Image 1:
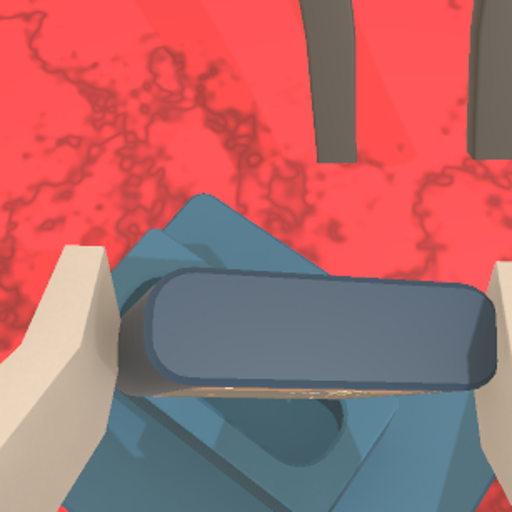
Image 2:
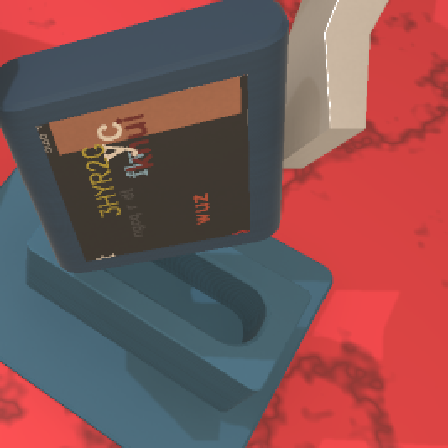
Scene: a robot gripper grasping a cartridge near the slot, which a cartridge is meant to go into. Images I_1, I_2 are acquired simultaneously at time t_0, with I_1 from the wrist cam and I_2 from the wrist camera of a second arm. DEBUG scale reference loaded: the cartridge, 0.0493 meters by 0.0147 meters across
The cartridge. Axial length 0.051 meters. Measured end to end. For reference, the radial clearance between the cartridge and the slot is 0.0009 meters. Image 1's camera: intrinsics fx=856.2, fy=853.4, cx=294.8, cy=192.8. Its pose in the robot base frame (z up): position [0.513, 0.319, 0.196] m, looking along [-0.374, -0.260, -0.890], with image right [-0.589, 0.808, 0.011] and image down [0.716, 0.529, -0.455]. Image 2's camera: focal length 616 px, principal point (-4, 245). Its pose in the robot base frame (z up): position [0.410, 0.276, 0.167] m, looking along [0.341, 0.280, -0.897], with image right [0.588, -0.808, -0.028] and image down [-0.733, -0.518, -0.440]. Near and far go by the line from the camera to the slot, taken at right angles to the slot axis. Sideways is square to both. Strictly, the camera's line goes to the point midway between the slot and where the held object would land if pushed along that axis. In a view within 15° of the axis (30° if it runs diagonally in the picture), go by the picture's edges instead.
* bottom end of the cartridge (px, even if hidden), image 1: (240, 357)
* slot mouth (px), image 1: (227, 363)
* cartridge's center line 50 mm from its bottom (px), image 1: (334, 330)
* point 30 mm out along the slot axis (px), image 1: (217, 314)
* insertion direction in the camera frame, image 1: [-0.01, 0.46, 0.89]
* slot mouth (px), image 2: (165, 268)
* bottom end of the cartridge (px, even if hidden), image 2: (162, 234)
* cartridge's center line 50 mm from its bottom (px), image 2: (127, 54)
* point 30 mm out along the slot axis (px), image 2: (197, 208)
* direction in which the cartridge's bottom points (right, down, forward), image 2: [0.32, 0.59, 0.74]
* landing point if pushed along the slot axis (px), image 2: (150, 259)
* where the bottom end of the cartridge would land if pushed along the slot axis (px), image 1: (244, 376)
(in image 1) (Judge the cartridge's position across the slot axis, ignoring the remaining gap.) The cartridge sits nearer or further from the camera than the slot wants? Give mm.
Nearer, 3.2 mm.
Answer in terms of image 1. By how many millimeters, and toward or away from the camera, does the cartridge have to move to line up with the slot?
3.2 mm away from the camera.
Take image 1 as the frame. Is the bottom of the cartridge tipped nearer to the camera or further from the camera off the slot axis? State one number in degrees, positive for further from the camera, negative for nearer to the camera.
15.3
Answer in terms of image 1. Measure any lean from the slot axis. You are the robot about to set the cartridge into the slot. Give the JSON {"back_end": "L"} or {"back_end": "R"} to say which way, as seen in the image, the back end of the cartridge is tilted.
{"back_end": "R"}
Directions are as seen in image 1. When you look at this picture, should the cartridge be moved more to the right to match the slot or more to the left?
left
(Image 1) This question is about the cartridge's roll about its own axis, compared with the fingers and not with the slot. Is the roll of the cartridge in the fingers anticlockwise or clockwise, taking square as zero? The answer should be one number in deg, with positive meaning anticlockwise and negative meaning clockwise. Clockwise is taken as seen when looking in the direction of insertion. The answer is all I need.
1.9
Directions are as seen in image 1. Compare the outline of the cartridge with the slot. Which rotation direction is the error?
Counterclockwise
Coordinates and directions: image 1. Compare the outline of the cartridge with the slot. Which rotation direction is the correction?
Clockwise
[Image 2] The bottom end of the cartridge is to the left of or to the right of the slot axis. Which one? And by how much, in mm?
left, 4.1 mm
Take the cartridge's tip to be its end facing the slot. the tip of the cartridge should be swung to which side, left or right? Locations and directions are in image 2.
left
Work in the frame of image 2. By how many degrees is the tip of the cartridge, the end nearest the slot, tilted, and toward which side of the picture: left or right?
20.6° to the right
